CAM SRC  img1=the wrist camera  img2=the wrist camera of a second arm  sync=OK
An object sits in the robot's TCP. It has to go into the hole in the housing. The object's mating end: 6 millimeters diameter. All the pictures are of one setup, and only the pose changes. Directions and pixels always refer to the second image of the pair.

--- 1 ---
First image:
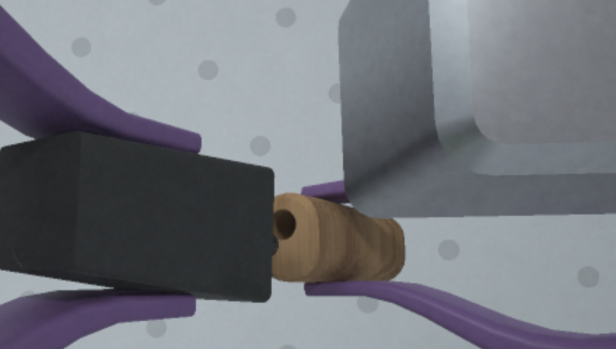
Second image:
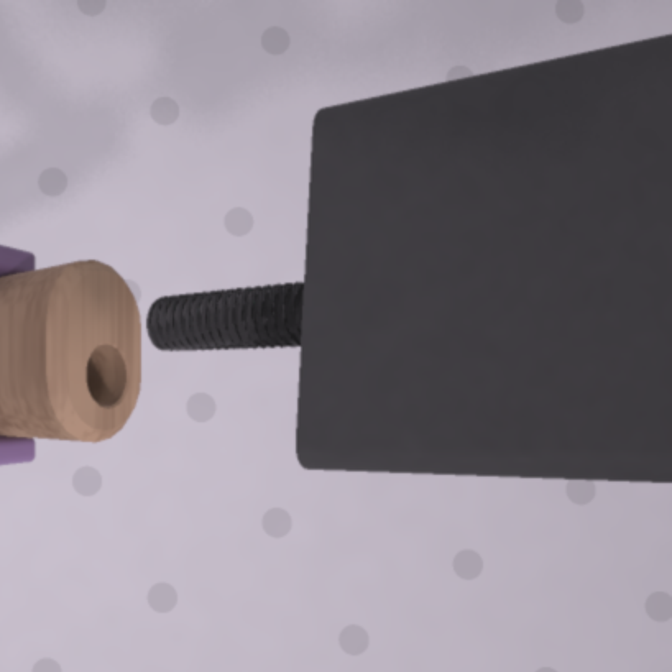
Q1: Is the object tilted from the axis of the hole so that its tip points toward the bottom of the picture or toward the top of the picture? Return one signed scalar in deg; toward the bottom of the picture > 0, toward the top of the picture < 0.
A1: -1

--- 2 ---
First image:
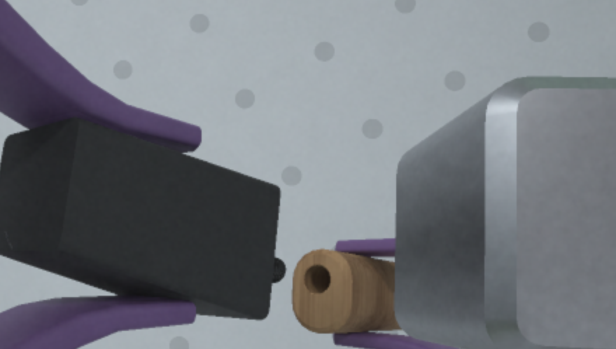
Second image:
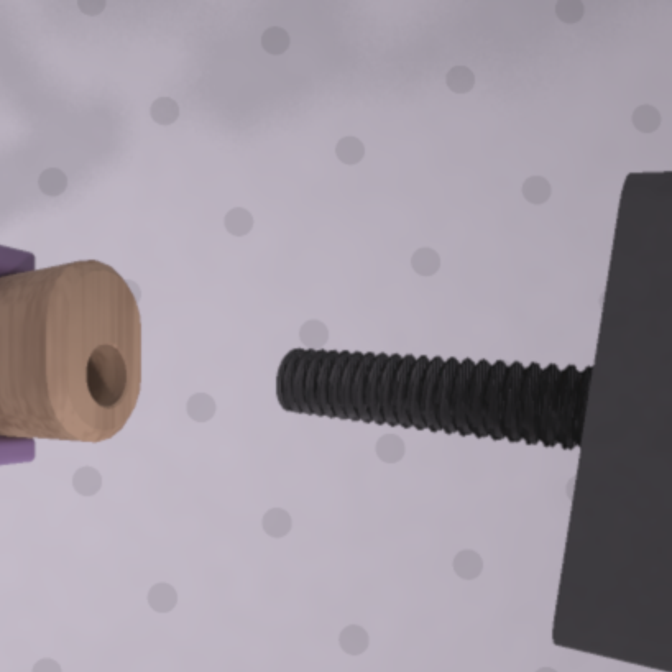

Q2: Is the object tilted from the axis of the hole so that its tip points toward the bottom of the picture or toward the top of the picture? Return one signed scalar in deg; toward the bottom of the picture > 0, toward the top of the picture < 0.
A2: -7
